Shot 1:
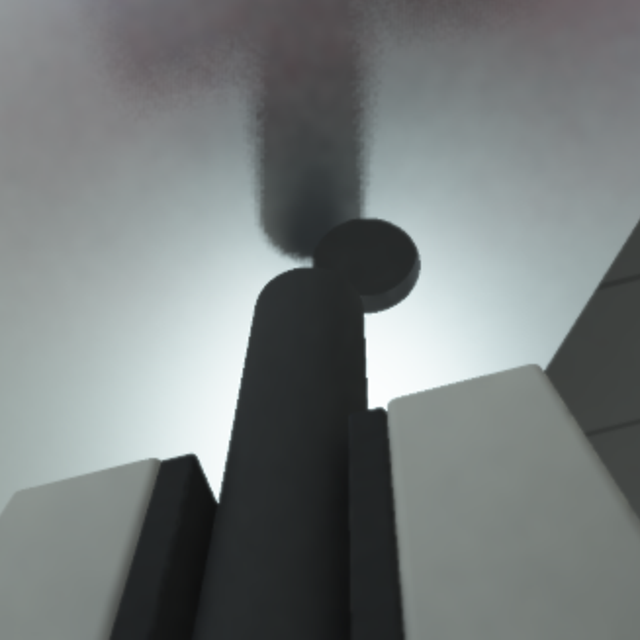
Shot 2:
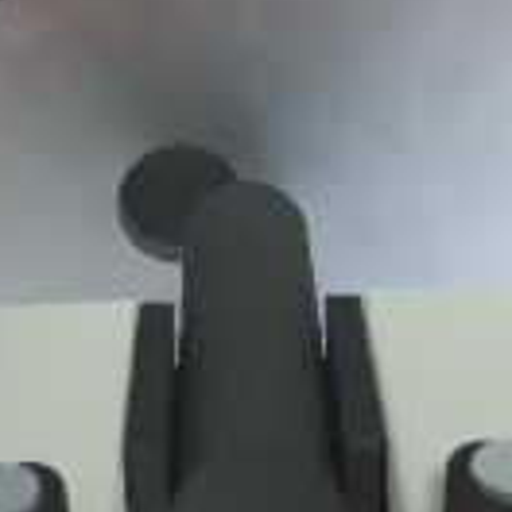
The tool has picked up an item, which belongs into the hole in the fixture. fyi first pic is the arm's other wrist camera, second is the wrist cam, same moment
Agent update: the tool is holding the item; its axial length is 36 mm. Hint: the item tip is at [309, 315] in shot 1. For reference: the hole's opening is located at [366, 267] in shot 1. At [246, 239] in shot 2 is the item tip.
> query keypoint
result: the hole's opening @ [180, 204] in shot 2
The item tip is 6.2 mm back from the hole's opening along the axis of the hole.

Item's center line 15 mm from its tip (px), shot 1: [300, 442]
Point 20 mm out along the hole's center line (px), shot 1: [375, 416]
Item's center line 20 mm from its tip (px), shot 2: [252, 375]
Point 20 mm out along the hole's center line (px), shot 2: [172, 326]
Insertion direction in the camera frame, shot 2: [-0.03, -0.20, 0.98]
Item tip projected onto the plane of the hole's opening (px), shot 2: [245, 206]
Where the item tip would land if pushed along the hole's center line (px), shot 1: [312, 277]

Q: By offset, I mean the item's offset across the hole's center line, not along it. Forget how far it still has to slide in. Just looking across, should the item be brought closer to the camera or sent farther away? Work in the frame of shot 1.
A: closer

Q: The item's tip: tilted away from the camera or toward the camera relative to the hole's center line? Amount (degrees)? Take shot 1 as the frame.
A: 0 deg

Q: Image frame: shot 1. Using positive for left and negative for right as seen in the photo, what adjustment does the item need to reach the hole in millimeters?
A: -4.7 mm

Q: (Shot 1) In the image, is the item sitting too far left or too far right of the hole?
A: Left
